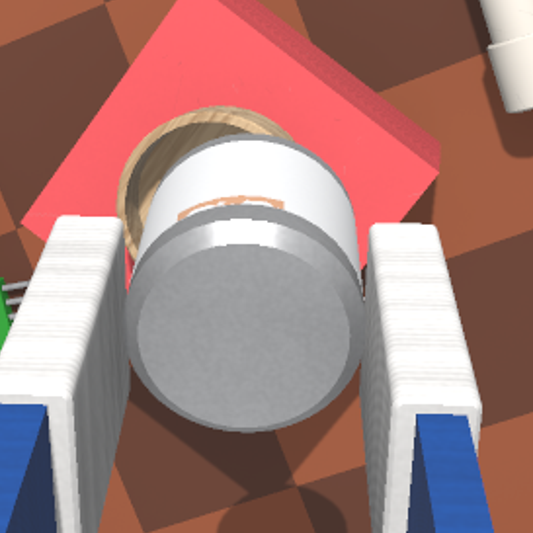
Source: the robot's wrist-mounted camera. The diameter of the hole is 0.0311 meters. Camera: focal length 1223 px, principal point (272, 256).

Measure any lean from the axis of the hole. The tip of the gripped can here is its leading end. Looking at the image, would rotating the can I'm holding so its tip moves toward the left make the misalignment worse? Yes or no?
Yes
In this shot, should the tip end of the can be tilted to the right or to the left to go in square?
It should be tilted to the right.
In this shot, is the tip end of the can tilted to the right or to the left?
It's tilted to the left.
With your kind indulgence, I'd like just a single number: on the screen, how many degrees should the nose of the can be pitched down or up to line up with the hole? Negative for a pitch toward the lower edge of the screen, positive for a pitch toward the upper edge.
-14°
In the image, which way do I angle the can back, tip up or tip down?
Tip down
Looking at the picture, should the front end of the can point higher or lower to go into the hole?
lower
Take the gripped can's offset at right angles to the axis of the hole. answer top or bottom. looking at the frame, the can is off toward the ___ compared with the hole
top
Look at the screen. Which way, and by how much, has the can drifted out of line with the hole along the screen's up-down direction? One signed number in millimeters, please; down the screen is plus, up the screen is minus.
-5.4 mm
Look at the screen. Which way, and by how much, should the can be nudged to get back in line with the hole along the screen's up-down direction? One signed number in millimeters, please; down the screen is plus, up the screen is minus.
+5.4 mm
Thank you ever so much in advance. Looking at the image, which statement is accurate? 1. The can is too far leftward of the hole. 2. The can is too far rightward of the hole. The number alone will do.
2
